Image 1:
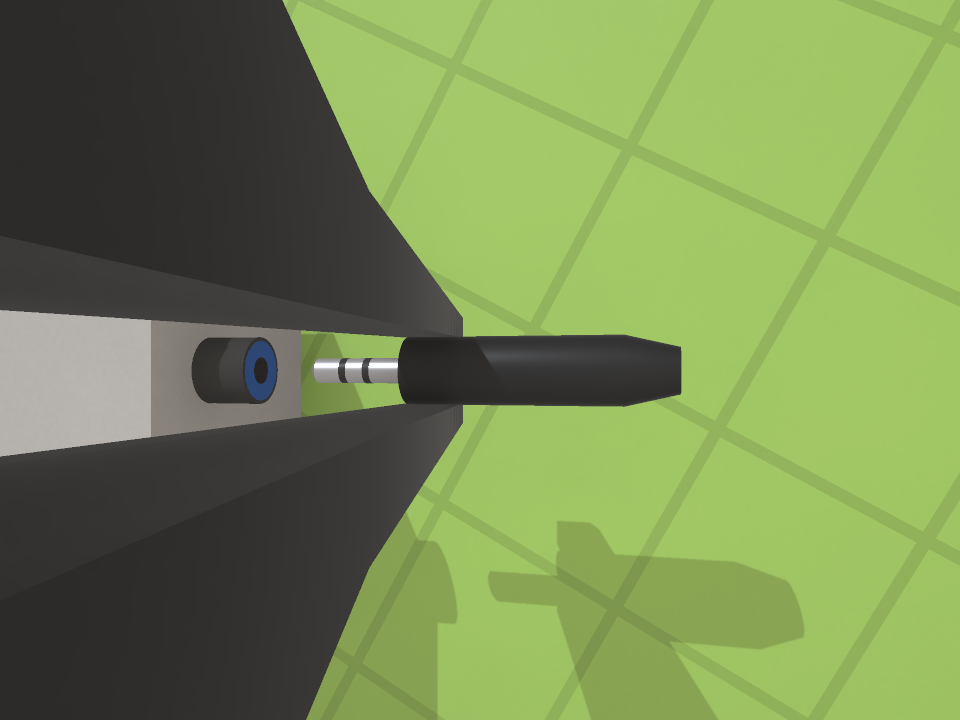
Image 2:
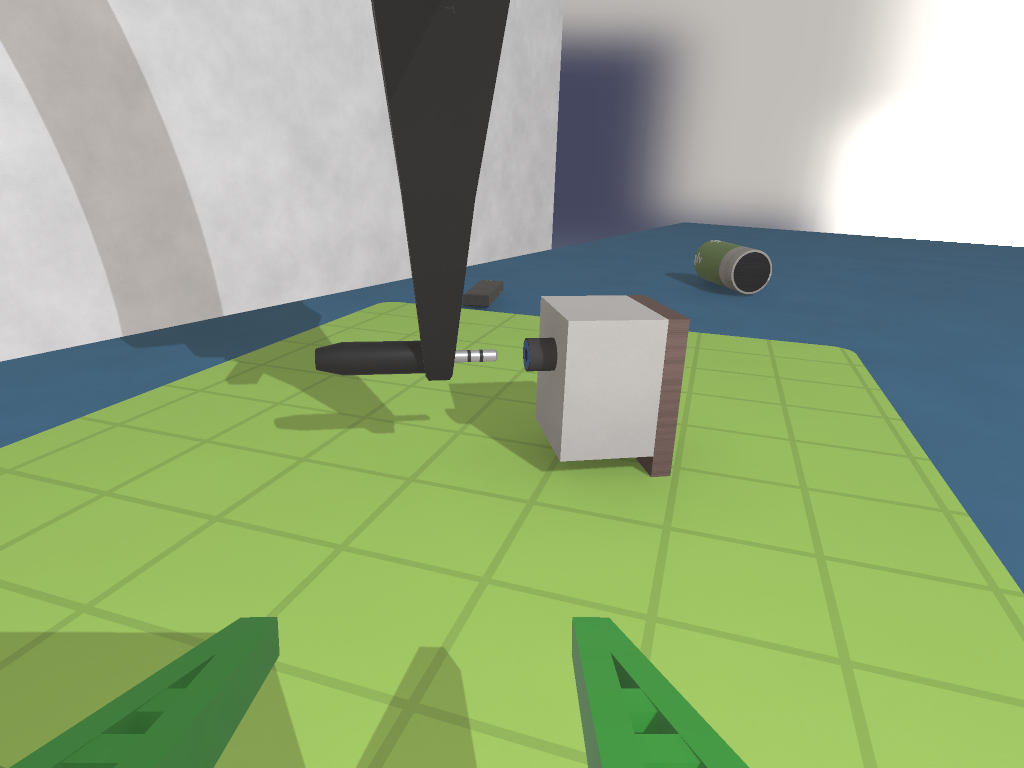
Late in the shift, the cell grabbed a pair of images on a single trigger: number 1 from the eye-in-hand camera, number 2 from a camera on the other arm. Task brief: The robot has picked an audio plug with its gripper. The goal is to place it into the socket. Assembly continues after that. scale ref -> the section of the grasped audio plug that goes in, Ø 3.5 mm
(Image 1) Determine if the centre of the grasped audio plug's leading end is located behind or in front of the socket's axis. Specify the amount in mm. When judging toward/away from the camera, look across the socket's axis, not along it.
0 mm
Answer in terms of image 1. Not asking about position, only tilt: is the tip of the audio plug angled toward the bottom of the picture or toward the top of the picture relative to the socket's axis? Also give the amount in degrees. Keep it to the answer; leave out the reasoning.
down, 0.2 deg
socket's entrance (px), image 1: [261, 370]
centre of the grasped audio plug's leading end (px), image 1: [316, 370]
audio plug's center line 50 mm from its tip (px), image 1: [678, 370]
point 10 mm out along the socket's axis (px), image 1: [324, 370]
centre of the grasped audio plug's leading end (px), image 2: [496, 355]
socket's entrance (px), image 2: [526, 354]
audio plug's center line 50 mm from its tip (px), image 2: [317, 359]
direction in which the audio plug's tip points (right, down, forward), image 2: [0.98, -0.03, 0.19]
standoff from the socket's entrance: 9 mm
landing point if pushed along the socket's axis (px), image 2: [526, 354]
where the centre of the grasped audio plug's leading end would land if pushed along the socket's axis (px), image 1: [260, 370]
